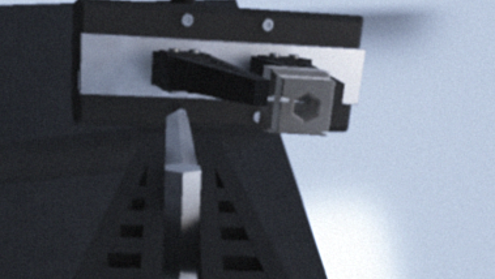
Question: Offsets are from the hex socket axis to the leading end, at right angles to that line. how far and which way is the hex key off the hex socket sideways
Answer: 34 mm left
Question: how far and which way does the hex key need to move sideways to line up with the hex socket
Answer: 34 mm right
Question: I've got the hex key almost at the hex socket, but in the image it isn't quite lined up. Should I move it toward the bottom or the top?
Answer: top
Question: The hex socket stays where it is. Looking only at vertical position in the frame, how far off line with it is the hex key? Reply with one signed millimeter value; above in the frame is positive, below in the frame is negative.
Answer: -4 mm
